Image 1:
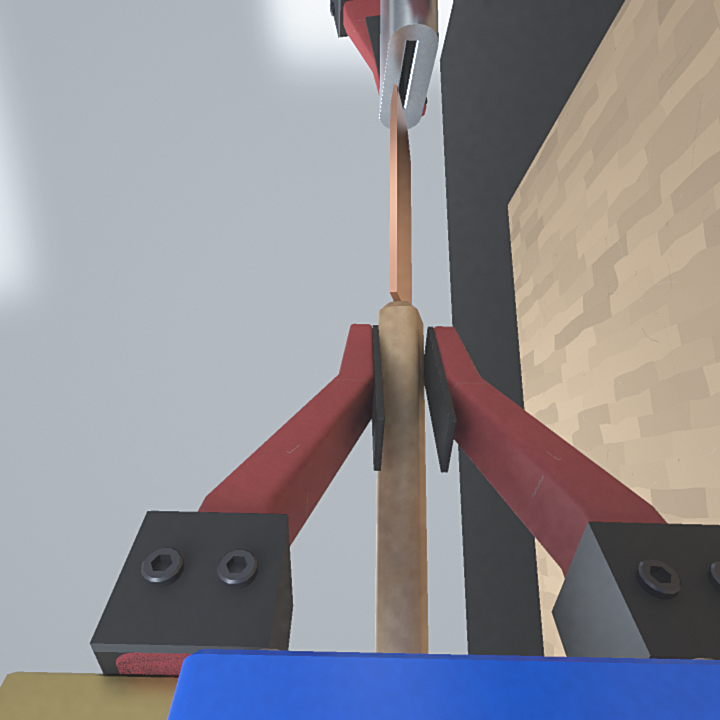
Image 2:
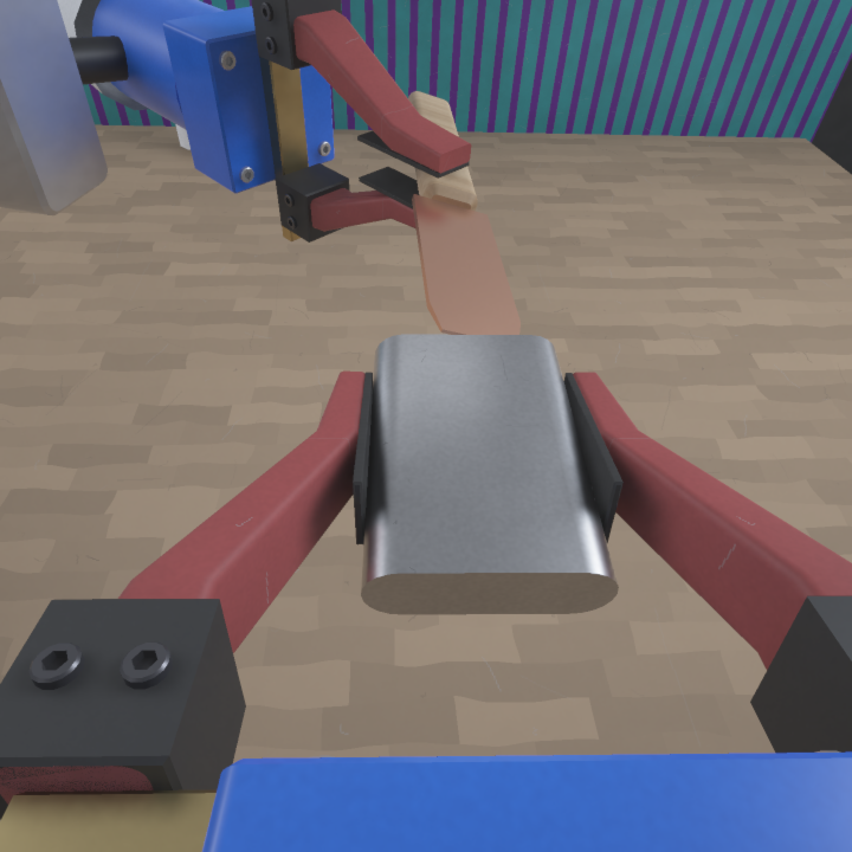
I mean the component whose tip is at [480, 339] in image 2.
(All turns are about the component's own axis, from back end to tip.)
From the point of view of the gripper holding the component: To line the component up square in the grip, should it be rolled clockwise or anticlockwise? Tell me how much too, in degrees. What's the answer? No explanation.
Clockwise, 16°

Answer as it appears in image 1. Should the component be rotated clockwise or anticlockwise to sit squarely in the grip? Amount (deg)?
Clockwise, 16°

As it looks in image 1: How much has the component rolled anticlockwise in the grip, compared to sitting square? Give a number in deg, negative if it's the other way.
16

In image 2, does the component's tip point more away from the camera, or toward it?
Toward

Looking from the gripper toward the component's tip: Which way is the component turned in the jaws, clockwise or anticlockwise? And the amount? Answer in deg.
Anticlockwise, 16°
